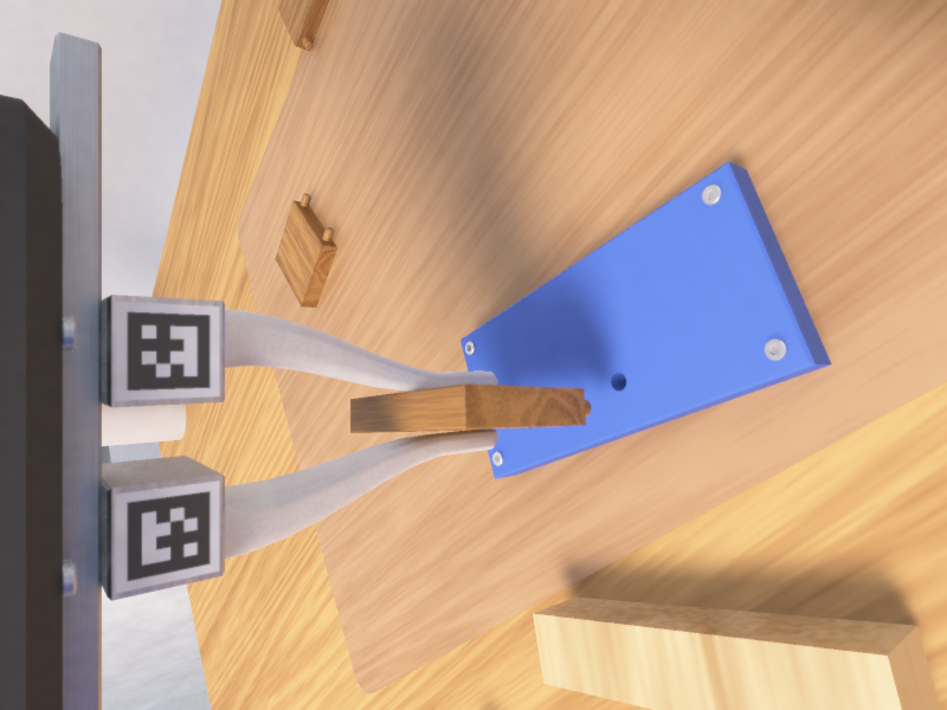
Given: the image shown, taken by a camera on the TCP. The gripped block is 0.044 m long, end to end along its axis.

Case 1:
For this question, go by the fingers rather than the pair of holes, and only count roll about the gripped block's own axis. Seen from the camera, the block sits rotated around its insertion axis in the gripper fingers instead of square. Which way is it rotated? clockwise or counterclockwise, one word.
counterclockwise

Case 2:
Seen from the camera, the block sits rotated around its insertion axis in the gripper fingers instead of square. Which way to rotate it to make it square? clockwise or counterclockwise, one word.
clockwise

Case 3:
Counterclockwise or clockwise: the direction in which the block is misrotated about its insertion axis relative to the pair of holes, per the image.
clockwise

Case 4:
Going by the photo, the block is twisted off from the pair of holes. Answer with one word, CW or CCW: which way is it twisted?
CW

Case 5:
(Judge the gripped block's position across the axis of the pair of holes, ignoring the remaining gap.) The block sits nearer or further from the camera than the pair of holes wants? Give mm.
Further, 2.8 mm.

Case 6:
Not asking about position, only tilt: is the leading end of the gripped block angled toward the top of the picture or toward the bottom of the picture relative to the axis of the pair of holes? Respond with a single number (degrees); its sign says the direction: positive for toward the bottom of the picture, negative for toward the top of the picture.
+3.1
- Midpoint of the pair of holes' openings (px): [571, 402]
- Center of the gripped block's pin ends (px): [536, 411]
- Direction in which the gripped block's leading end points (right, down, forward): [0.76, 0.06, 0.65]
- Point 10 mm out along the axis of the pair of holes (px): [547, 404]
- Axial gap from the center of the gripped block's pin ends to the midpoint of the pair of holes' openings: 11.6 mm
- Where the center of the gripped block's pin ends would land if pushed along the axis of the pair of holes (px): [564, 409]
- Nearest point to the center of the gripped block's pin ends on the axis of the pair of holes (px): [543, 404]
